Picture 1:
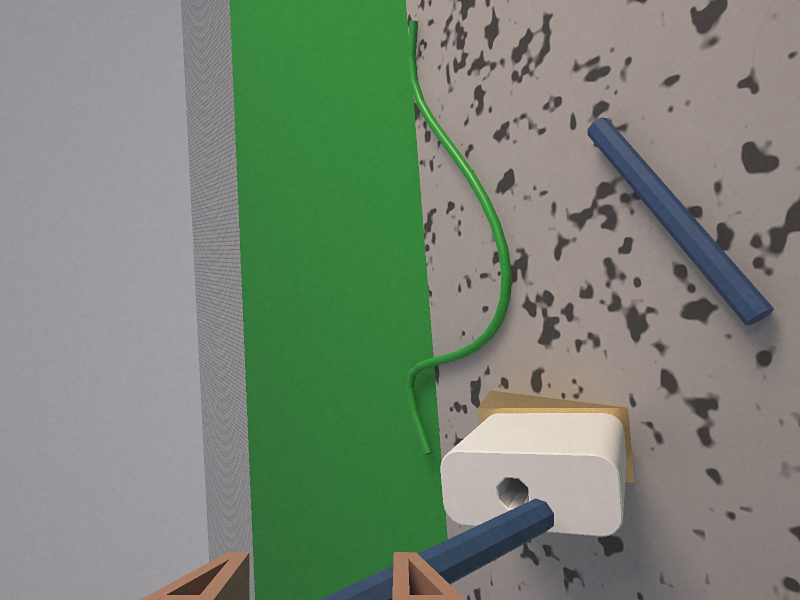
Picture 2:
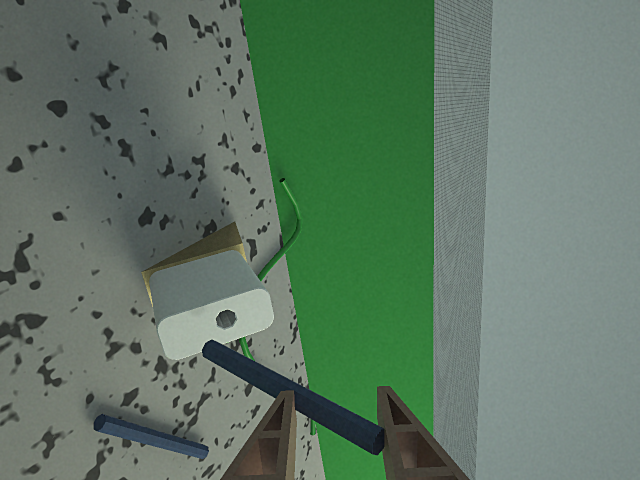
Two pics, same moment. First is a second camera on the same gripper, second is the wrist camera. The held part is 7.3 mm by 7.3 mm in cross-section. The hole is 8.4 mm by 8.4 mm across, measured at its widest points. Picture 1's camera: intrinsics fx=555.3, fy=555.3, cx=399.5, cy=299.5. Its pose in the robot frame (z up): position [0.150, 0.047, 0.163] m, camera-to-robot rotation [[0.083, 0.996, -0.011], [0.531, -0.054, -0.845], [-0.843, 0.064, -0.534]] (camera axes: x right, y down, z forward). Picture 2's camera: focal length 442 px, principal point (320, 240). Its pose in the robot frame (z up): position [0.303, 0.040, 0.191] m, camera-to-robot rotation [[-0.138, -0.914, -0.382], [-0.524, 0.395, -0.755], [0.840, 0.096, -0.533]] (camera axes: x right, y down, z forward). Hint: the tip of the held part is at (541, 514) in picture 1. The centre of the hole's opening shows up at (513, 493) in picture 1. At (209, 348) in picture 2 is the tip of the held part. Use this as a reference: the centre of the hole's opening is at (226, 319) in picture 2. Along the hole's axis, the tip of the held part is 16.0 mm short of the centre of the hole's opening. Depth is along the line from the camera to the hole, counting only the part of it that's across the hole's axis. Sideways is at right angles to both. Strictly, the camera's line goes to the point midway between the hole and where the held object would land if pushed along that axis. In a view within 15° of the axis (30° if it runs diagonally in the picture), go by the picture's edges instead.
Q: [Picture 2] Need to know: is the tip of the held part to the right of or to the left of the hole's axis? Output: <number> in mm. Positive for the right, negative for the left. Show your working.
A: Tip at (209, 348), hole at (226, 319)
Gap along the axis ≈ 16.0 mm
Pushed straight in, it lands at (203, 329)
Its miss has a component of 25.2 px to the left
Scale that way ≈ 2.44 px/mm
Offset = 25.2 / 2.44 = 10.3 mm
=> -10.3

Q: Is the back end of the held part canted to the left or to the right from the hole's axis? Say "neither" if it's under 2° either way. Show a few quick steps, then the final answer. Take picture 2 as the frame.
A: Tip at (209, 348)
50 mm back along its center line: (302, 399)
If it were straight, that would be at (240, 436)
The difference has a component of 72.4 px to the right
At about 3.36 px/mm, that's 72.4 / 3.36 = 21.5 mm
Its back end leans asin(21.5 / 50) = 25° that way, so its tip points to the left
=> right

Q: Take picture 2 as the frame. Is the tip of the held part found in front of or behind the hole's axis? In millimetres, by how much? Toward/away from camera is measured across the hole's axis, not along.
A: 0.0 mm
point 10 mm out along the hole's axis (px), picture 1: (505, 507)
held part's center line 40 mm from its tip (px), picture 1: (421, 575)
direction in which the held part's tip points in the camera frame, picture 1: [0.75, -0.04, 0.66]
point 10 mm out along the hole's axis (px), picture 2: (231, 330)
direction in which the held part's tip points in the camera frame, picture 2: [-0.75, -0.17, 0.64]
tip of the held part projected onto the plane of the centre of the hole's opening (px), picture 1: (550, 492)
